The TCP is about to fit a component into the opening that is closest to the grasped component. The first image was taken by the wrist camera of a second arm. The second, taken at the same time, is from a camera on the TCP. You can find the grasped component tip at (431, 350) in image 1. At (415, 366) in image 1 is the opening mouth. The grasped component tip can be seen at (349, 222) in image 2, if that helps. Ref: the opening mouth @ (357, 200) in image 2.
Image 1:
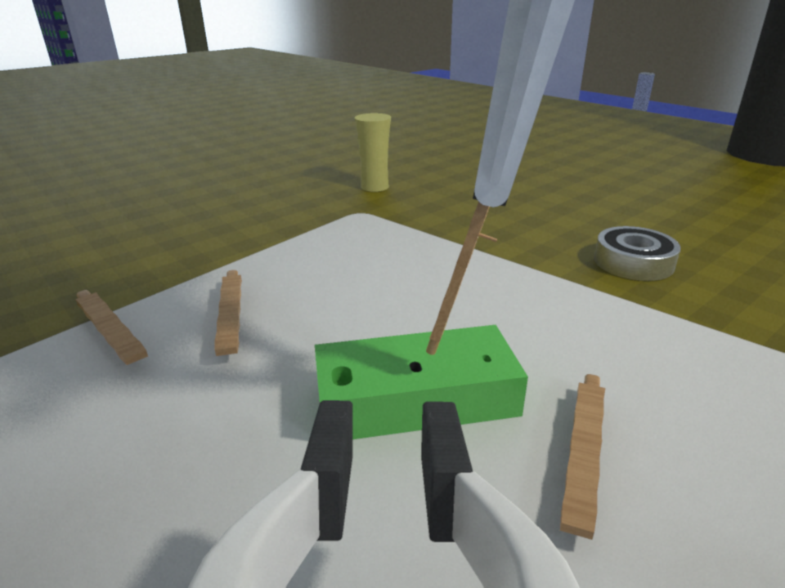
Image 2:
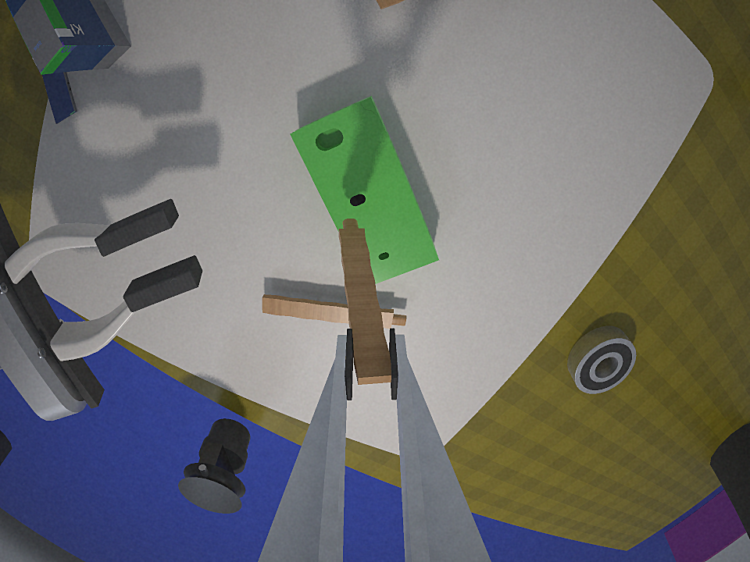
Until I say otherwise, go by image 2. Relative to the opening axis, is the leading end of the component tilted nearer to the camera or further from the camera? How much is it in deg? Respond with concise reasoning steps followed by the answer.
Leading end at (349, 222)
50 mm back along its center line: (363, 307)
If it were straight, that would be at (339, 276)
The difference has a component of 30.2 px further from the camera
At about 2.72 px/mm, that's 30.2 / 2.72 = 11.1 mm
Its back end leans asin(11.1 / 50) = 13° that way, so its leading end points nearer to the camera
Answer: nearer, 13 degrees
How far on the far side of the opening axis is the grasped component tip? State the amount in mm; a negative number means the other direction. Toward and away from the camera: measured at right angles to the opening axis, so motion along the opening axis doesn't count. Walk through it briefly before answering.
Image 2: leading end at (349, 222), opening at (357, 200)
Image 1: leading end at (431, 350), opening at (415, 366)
Let g be the gap along the axis, d the offset away from image 2's camera, and s the offset to the right in image 2
s ≈ -1.6 mm
In image 2 it looks 9.7 mm out along the axis: 0.29 g + 0.96 d + 0.01 s = 9.7
In image 1 it looks 6.2 mm out along the axis: 0.79 g - 0.23 d + 0.57 s = 6.2
Solving: g = 11.0 mm, d = 6.8 mm
Answer: +6.8
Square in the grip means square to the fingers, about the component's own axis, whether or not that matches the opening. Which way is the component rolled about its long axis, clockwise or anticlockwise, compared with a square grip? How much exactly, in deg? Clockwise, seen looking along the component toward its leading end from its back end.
clockwise, 4 degrees
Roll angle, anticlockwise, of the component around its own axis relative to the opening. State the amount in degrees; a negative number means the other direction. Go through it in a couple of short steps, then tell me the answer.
Across its leading end, its midline runs from (342, 222) to (357, 221)
Matched to the opening, that would run from (343, 225) to (356, 219)
So it's rolled about 26° clockwise
Answer: -26
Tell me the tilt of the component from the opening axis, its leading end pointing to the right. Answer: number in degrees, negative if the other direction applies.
-11
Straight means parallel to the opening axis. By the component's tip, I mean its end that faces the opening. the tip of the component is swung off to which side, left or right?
left
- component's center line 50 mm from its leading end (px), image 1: (474, 231)
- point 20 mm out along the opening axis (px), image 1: (416, 325)
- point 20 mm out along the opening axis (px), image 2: (355, 214)
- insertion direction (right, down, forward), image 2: [0.01, -0.47, 0.88]
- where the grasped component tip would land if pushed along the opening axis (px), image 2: (351, 213)
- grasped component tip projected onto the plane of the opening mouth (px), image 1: (430, 373)
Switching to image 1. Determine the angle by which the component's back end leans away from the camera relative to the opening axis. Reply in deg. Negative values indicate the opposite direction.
+6
